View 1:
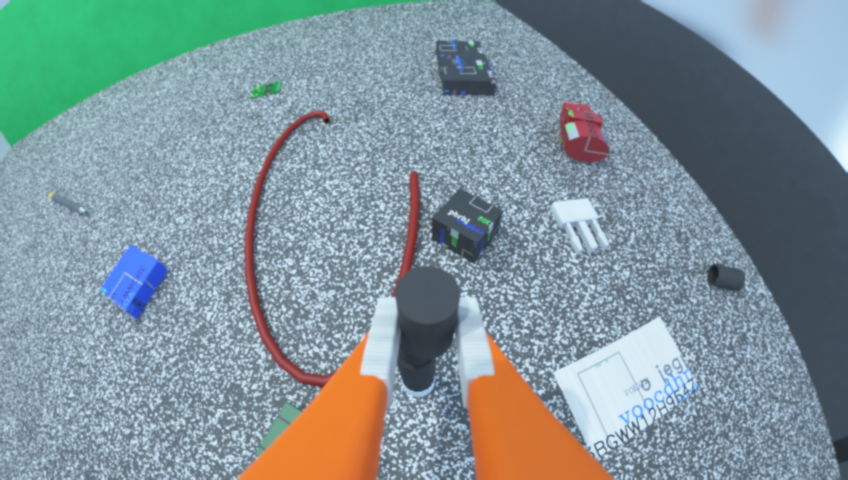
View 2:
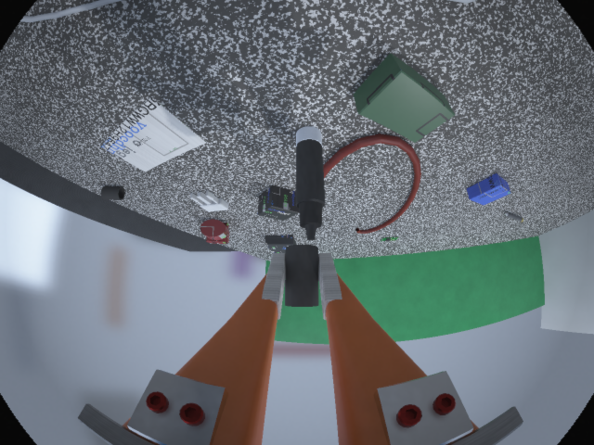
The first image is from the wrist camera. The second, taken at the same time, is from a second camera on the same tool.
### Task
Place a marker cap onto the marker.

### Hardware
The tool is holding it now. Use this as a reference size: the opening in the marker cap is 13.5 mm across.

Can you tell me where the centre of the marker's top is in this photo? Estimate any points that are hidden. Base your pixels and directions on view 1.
(413, 331)
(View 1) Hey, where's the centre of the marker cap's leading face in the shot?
(427, 335)
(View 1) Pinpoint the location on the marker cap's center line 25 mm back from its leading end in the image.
(427, 300)
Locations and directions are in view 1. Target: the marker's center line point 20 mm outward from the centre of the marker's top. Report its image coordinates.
(411, 305)
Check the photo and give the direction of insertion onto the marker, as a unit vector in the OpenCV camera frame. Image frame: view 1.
[0.02, 0.58, 0.81]
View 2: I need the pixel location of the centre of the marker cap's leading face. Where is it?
(302, 247)
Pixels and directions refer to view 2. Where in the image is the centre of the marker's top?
(310, 239)
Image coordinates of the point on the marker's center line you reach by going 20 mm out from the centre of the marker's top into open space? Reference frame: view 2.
(311, 278)
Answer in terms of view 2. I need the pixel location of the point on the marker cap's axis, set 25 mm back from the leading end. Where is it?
(301, 297)
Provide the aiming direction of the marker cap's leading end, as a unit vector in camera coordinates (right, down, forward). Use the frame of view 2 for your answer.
[0.01, -0.95, 0.30]
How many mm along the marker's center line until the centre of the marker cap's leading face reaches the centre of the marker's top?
4.8 mm
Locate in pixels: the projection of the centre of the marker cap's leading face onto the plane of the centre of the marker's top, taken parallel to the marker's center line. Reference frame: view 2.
(302, 238)
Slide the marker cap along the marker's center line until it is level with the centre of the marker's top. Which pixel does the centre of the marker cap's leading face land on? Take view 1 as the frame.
(427, 341)
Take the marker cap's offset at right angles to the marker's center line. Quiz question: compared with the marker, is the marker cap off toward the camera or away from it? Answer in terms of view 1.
Toward it
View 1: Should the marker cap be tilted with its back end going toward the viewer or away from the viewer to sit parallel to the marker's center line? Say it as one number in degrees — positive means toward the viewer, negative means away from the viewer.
0
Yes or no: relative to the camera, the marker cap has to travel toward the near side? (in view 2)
No
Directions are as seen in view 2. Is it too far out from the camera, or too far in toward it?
Too far in toward the camera, 3.5 mm.
